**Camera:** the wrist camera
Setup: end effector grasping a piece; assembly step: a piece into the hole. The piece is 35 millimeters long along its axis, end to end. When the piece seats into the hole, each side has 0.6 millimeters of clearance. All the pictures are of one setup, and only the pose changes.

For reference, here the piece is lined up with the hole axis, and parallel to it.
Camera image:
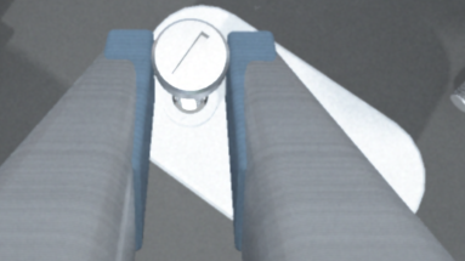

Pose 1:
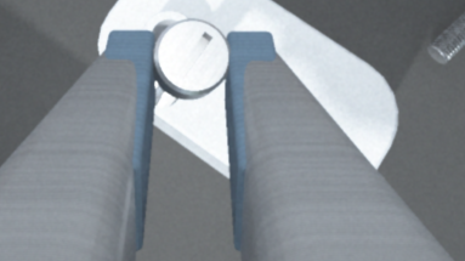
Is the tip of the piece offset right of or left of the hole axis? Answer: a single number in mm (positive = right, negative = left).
-0.8
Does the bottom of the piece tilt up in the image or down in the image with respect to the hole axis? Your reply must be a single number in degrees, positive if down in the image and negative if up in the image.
0

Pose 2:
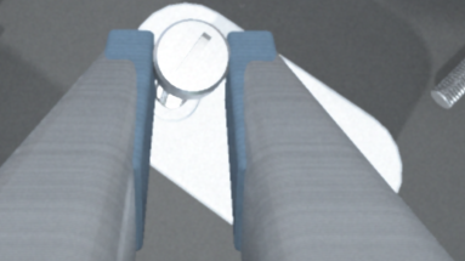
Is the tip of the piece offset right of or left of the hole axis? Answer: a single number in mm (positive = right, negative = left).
+0.2
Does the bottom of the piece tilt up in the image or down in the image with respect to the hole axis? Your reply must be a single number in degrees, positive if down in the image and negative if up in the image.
-1

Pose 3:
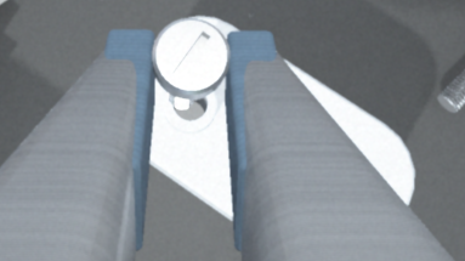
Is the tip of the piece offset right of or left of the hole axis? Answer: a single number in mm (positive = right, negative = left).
-1.7
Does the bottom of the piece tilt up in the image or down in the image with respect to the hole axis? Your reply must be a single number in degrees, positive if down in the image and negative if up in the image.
0

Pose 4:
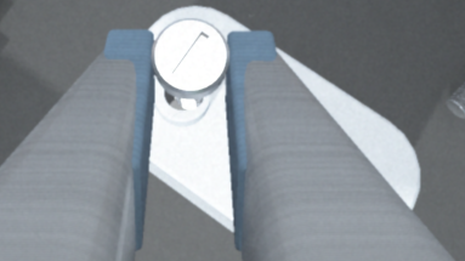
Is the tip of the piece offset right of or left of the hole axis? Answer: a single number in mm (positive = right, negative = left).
+1.5
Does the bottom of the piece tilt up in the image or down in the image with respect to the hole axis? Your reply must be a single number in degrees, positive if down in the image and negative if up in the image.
-4

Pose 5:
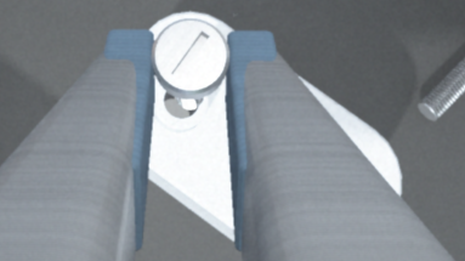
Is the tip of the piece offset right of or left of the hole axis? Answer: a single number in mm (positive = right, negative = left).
+1.2
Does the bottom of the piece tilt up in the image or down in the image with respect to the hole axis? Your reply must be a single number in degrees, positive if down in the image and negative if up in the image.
0

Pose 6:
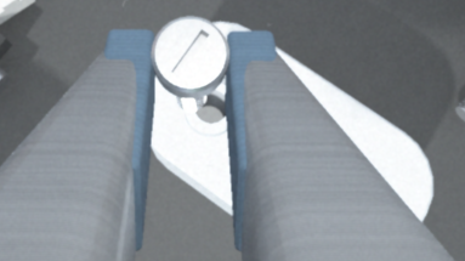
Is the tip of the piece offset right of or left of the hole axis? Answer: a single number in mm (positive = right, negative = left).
-4.3
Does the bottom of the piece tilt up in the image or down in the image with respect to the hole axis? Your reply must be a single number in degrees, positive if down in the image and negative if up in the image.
0
